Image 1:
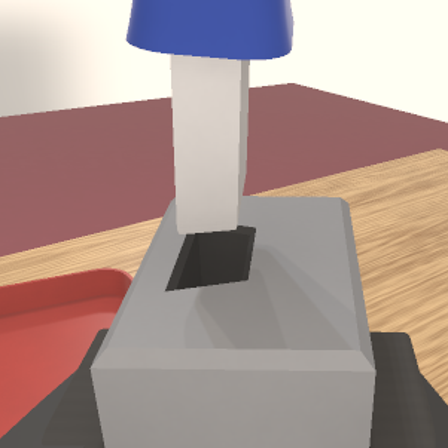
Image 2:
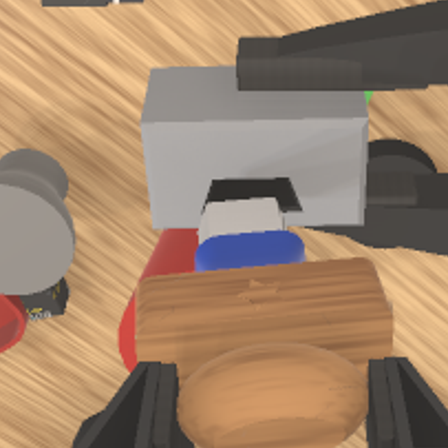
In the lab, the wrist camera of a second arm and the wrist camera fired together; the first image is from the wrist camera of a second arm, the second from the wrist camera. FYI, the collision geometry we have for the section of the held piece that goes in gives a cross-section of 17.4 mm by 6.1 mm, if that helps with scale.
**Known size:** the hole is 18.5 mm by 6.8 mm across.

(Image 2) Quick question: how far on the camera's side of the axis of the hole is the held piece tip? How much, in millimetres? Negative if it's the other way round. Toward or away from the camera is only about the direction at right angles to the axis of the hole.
0
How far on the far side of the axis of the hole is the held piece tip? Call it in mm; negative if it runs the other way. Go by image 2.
0
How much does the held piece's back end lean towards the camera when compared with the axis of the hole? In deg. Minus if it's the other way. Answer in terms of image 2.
4
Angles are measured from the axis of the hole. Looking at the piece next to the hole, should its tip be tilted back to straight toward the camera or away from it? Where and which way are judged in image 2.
Its tip should be tilted back toward the camera.
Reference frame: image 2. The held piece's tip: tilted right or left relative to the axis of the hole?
left
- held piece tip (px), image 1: (215, 201)
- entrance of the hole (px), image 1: (216, 251)
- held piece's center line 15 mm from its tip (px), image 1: (215, 64)
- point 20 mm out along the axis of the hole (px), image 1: (205, 66)
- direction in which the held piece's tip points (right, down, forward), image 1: [-0.08, 0.78, 0.63]
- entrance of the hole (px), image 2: (251, 196)
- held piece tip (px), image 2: (241, 212)
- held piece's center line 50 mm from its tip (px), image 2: (272, 392)
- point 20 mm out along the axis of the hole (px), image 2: (250, 260)
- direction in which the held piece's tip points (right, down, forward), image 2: [-0.12, -0.54, 0.84]
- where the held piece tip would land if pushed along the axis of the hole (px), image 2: (241, 196)
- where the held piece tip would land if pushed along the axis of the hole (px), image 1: (217, 244)
